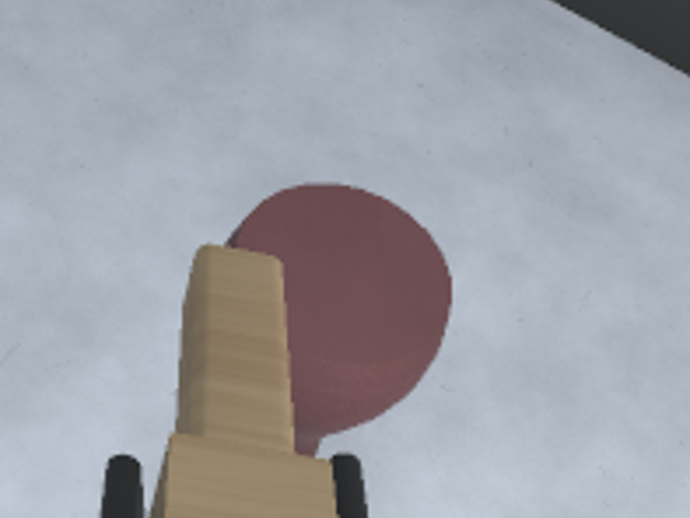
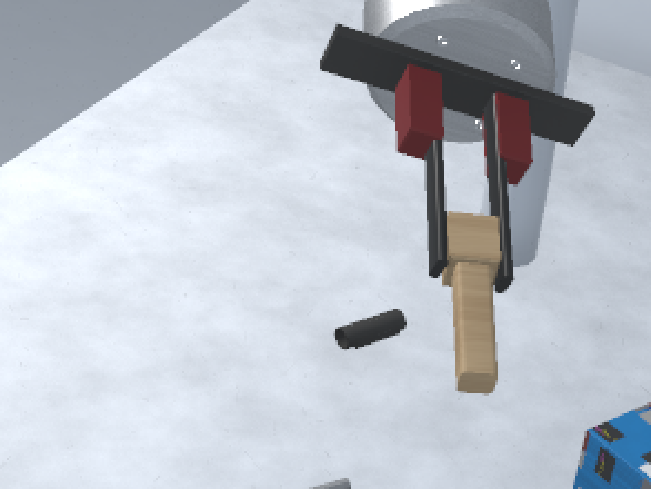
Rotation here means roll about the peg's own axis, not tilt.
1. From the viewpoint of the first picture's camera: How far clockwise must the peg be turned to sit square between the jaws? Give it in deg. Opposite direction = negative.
-14
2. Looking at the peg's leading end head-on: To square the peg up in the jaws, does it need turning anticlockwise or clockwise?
clockwise
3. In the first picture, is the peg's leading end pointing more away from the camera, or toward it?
away
